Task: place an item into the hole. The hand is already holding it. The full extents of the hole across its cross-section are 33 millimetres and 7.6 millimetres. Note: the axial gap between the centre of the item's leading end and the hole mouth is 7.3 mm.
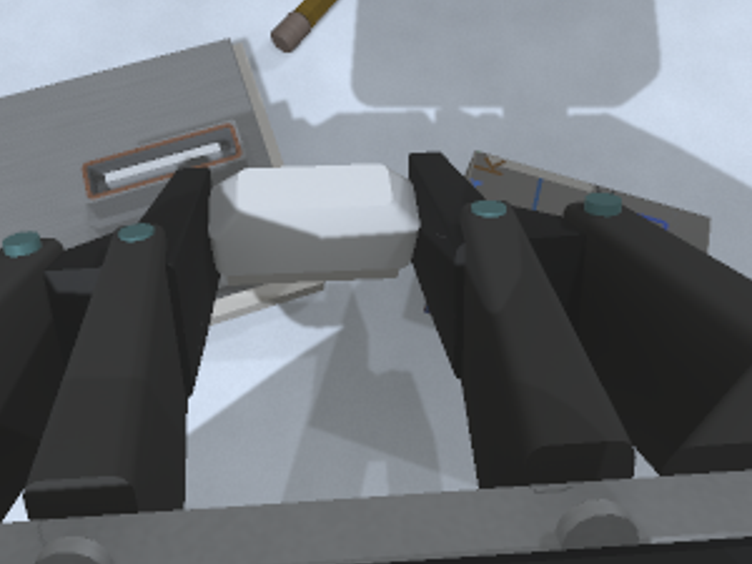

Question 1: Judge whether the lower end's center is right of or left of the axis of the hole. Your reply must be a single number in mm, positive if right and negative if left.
23.9

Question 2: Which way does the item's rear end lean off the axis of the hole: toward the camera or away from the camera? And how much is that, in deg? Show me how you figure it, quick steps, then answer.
Lower end at (312, 266)
20 mm back along its center line: (313, 206)
If it were straight, that would be at (311, 227)
The difference has a component of 19.5 px away from the camera
At about 5.43 px/mm, that's 19.5 / 5.43 = 3.6 mm
Its rear end leans asin(3.6 / 20) = 10° that way, so its lower end points toward the camera
Final answer: 10° away

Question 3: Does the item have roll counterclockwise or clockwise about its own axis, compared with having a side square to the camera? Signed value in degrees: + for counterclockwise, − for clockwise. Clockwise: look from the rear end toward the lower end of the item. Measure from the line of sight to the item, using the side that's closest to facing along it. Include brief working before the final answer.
Across its lower end, its midline runs from (228, 269) to (395, 262)
Square to the camera, that would run from (228, 264) to (396, 268)
So it's rolled about 4° counterclockwise
Final answer: 4

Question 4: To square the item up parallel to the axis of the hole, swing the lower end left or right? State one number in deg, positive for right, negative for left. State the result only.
4

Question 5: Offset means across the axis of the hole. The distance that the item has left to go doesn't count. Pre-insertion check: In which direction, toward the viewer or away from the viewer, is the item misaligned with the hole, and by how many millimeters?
Toward the viewer, 36.4 mm

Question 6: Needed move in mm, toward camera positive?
-36.4 mm

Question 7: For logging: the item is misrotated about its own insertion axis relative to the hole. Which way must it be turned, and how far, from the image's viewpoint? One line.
counterclockwise 15 degrees

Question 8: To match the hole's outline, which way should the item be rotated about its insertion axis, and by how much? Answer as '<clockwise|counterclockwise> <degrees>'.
counterclockwise 15

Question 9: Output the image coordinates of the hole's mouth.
(162, 160)

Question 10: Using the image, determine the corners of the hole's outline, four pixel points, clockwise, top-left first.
(85, 166), (229, 126), (237, 154), (91, 195)

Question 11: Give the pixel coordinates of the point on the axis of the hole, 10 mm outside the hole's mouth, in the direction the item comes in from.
(152, 137)

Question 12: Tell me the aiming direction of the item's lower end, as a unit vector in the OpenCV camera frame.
[-0.01, 0.60, 0.80]

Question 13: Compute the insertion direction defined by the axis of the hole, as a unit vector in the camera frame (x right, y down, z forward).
[0.01, 0.44, 0.90]

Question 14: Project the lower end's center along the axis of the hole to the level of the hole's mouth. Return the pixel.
(312, 277)
